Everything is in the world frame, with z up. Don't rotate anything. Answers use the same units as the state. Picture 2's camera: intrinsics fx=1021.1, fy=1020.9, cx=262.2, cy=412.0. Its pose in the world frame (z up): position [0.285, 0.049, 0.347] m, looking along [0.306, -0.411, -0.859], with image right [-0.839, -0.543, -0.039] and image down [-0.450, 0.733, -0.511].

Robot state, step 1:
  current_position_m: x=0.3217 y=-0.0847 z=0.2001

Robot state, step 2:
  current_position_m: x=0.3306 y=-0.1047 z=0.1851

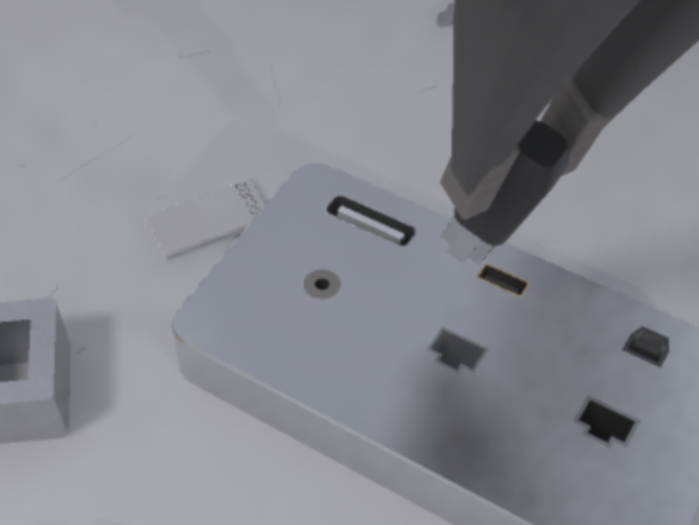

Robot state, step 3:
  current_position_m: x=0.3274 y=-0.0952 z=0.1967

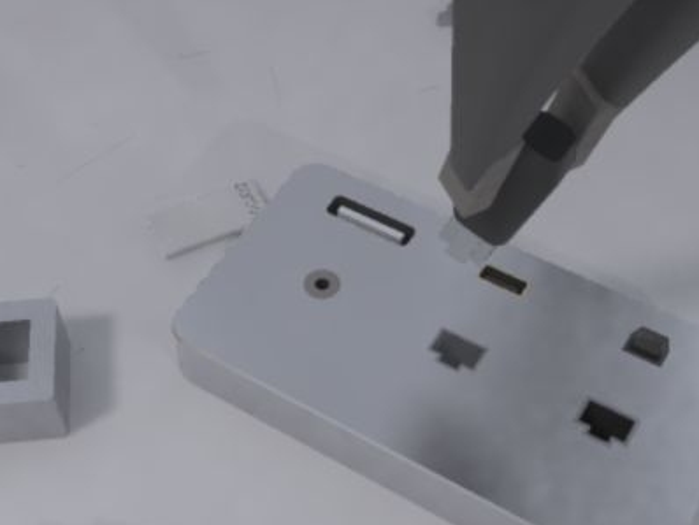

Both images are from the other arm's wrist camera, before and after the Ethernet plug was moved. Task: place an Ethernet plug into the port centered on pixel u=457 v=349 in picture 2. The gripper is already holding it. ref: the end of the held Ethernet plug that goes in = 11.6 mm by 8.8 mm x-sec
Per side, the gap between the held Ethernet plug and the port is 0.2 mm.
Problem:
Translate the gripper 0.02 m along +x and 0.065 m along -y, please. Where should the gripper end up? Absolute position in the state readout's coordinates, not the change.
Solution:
x=0.3474 y=-0.1602 z=0.1967
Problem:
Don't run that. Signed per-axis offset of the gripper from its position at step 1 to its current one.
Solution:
x=0.0057 y=-0.0105 z=-0.0034
